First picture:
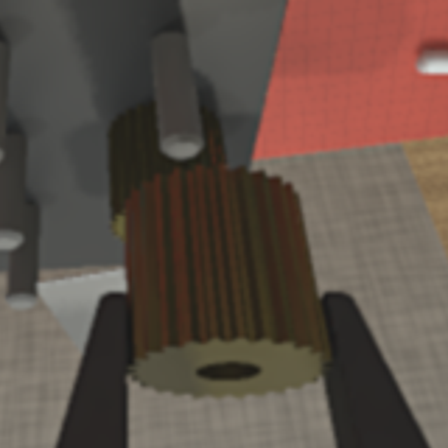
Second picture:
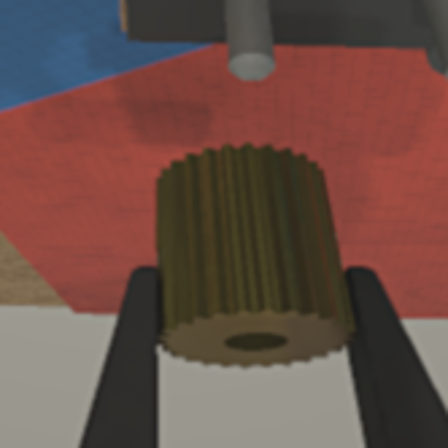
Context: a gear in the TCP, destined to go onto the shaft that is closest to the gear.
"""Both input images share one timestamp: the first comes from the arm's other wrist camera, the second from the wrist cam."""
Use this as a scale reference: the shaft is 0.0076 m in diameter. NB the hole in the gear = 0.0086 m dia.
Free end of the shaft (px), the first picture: (182, 150)
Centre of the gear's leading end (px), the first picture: (211, 206)
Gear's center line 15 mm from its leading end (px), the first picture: (223, 318)
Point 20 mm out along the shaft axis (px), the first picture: (198, 274)
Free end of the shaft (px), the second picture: (252, 71)
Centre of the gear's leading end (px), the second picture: (239, 183)
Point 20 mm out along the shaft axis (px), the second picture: (263, 197)
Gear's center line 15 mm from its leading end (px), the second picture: (250, 291)
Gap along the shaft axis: 13.9 mm
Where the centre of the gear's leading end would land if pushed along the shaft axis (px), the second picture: (234, 101)
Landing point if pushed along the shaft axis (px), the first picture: (199, 121)
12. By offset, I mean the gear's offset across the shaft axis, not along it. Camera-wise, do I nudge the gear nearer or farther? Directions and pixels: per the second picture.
nearer
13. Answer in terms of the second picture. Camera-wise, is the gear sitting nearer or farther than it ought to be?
farther
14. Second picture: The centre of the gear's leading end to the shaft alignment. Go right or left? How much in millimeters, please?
3.4 mm right
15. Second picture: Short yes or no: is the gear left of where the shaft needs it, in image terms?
Yes
